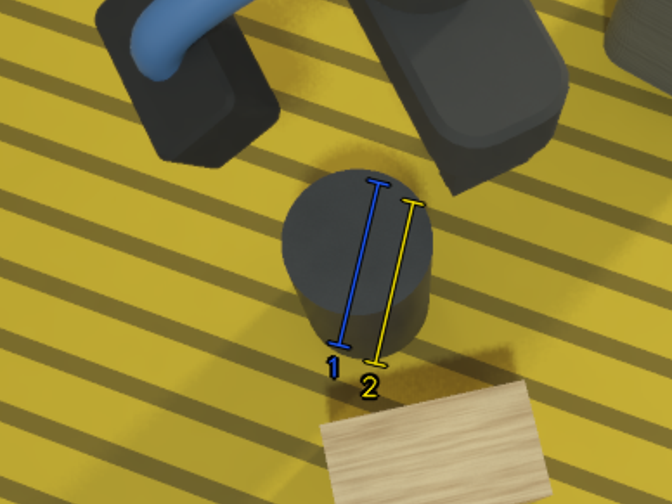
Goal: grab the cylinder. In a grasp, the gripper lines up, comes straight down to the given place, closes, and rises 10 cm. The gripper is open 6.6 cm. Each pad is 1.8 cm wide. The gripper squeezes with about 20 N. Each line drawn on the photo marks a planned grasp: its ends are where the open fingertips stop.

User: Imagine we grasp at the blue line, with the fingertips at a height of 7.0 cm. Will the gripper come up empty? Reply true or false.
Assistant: false
